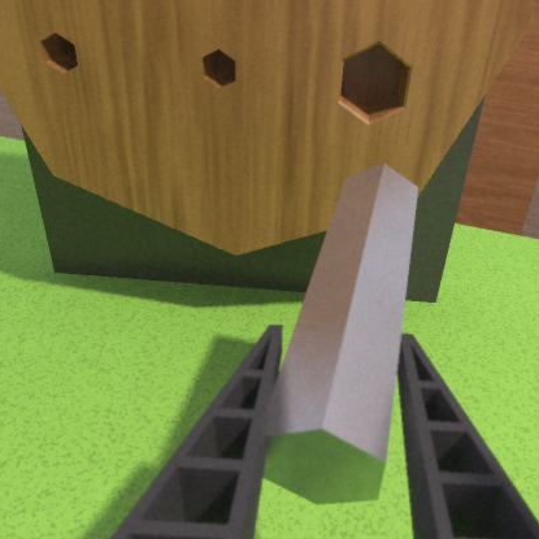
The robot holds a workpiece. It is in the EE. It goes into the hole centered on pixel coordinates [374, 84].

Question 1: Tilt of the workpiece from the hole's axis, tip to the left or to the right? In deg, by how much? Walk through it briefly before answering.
Tip at [379, 200]
50 mm back along its center line: [354, 311]
If it were straight, that would be at [394, 290]
The difference has a component of 44.8 px to the left
At about 4.4 px/mm, that's 44.8 / 4.4 = 10.2 mm
Its tail end leans asin(10.2 / 50) = 12° that way, so its tip points to the right
Answer: right, 12°
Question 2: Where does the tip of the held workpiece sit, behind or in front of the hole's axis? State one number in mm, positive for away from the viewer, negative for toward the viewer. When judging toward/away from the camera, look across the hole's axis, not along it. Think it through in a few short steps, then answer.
Tip at [379, 200], hole at [374, 84]
Gap along the axis ≈ 40.8 mm
Pushed straight in, it lands at [371, 156]
Its miss has a component of 68.9 px away from the viewer
Scale that way ≈ 2.8 px/mm
Offset = 68.9 / 2.8 = 24.6 mm
Answer: +24.6
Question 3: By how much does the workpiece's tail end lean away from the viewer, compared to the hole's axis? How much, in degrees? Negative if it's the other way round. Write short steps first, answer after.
Tip at [379, 200]
50 mm back along its center line: [354, 311]
If it were straight, that would be at [394, 290]
The difference has a component of 16.1 px away from the viewer
At about 3.65 px/mm, that's 16.1 / 3.65 = 4.4 mm
Its tail end leans asin(4.4 / 50) = 5° that way, so its tip points toward the viewer
Answer: +5
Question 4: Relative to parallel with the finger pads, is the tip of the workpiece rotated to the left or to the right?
right
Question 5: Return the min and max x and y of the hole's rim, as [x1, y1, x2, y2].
[340, 46, 408, 120]
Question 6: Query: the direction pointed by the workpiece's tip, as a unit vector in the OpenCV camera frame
[0.18, -0.63, 0.75]
